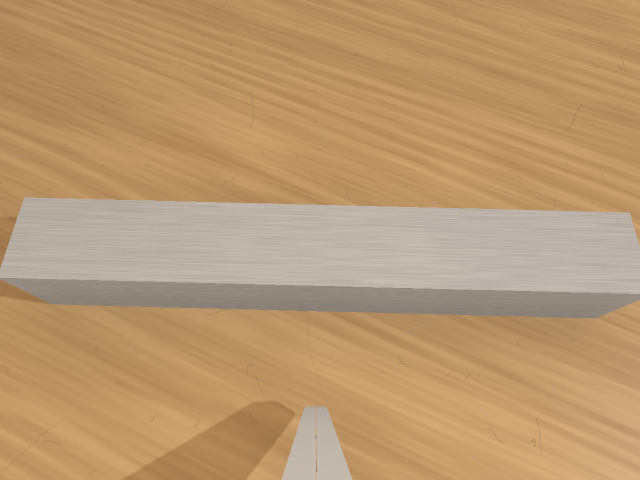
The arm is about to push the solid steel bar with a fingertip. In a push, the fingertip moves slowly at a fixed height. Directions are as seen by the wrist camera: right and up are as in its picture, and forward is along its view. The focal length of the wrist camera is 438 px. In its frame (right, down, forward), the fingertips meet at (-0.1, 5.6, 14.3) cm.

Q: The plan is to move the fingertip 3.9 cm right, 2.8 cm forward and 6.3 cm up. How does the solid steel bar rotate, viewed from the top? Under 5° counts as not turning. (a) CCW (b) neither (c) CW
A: a

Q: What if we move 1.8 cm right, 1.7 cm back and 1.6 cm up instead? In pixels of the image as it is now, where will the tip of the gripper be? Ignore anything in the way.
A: (379, 378)
